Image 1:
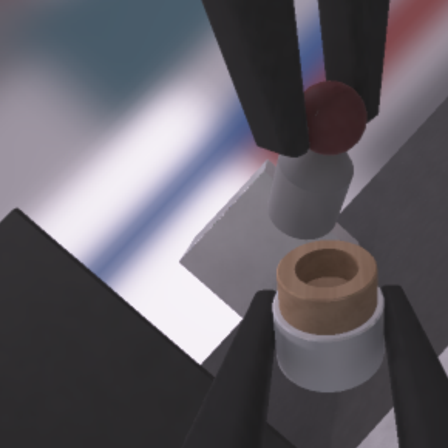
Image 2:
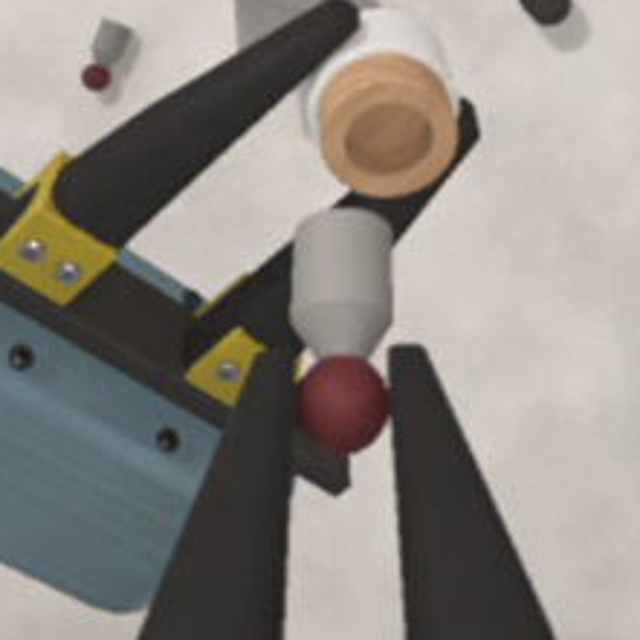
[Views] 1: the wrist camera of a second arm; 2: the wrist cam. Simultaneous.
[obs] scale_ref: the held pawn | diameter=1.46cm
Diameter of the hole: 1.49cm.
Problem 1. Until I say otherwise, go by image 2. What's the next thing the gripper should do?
Swing the held pawn's rear end 6 degrees right and 24 degrees to the near side, pivoting on its leading end. Shift the held pawn 9.0 mm right and 2.1 mm to the near side. Then guide it straight in.
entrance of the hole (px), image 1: (326, 267)
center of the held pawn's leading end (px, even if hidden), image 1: (302, 211)
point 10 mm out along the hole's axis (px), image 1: (325, 229)
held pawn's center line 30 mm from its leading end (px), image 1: (334, 101)
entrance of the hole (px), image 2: (389, 140)
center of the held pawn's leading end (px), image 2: (343, 230)
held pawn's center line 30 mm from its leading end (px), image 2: (341, 433)
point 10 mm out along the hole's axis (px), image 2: (395, 174)
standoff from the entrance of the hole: 19.5 mm
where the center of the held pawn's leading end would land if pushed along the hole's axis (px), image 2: (336, 158)
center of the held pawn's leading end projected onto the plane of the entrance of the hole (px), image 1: (307, 290)
